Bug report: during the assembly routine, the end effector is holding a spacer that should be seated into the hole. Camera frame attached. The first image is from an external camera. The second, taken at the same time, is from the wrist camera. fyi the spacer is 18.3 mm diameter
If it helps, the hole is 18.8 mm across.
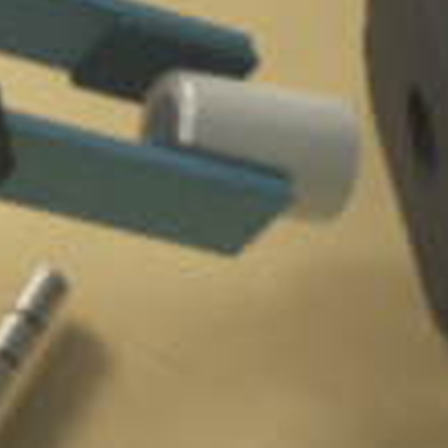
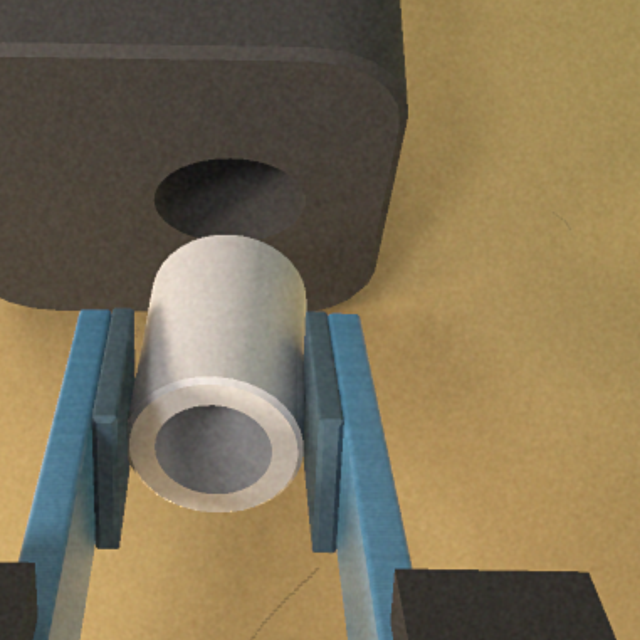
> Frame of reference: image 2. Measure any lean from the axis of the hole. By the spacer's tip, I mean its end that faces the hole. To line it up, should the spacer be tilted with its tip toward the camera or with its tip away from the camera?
Tilt it 26° with its tip toward the camera.

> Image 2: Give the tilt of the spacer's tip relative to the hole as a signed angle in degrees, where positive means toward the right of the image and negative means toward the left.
+3°

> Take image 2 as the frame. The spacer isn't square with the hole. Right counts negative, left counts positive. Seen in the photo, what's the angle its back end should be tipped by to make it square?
-3°
